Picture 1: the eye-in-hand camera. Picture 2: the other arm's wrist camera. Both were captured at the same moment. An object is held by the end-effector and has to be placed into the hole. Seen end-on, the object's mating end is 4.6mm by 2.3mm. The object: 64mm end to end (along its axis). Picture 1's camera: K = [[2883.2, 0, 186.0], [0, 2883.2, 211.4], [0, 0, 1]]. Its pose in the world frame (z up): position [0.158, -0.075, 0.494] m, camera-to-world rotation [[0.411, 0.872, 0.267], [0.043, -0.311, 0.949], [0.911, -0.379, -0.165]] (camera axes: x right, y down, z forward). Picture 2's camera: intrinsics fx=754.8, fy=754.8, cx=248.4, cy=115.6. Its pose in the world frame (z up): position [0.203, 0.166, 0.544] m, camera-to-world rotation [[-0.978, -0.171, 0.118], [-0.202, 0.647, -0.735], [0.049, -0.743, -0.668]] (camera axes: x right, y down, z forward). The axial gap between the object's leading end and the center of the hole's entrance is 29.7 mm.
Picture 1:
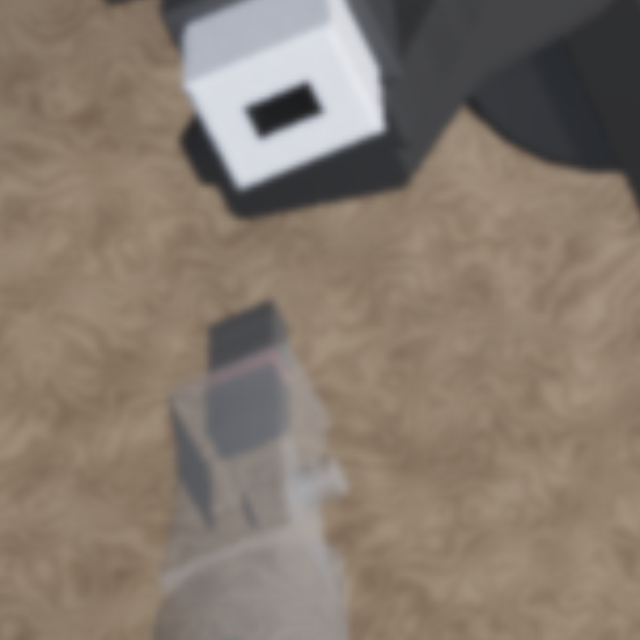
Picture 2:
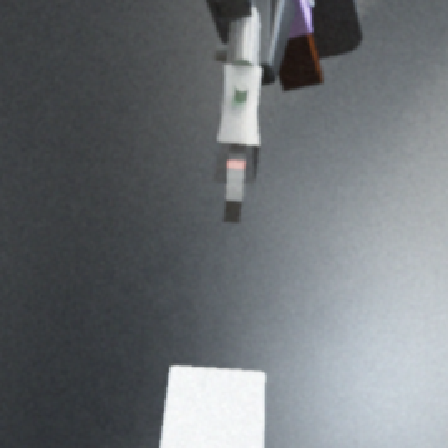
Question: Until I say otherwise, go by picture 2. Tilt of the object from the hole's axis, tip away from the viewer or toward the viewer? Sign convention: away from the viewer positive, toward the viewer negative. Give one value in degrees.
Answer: 0
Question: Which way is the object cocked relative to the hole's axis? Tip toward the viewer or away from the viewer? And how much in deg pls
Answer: 0°
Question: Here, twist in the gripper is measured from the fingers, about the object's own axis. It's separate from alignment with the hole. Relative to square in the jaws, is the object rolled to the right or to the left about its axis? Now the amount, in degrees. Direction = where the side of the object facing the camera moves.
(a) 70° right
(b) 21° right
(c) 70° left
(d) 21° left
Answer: b
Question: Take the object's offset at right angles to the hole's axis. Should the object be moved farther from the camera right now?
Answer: No
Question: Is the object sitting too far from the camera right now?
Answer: Yes
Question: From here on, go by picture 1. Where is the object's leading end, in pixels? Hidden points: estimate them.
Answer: (247, 324)
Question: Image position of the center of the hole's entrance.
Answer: (283, 110)
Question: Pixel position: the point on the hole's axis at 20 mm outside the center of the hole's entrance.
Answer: (289, 241)
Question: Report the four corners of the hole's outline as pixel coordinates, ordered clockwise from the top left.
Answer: (242, 107), (308, 80), (325, 112), (259, 140)
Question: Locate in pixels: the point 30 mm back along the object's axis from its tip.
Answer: (249, 601)
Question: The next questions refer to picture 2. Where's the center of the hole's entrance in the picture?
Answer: (215, 398)
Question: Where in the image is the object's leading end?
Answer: (232, 212)
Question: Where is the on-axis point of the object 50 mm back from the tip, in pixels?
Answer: (245, 20)
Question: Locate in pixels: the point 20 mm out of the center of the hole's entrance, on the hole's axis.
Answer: (226, 252)
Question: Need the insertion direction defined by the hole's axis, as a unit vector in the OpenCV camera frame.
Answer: [-0.03, 0.63, -0.77]
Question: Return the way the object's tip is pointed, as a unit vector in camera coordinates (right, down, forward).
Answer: [-0.03, 0.63, -0.78]
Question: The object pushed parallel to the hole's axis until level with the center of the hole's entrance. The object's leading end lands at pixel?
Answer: (219, 412)
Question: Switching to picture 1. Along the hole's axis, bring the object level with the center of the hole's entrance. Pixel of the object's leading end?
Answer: (245, 119)
